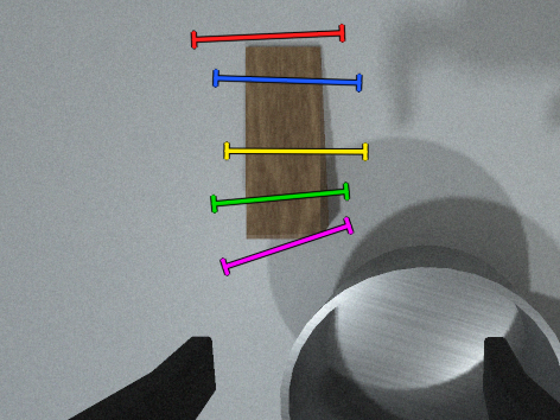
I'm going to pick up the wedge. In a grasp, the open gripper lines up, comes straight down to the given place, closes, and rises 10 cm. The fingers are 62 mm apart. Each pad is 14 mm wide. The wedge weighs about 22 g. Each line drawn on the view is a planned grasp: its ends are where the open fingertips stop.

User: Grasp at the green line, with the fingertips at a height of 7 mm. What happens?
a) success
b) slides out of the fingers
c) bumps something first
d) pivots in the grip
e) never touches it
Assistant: a
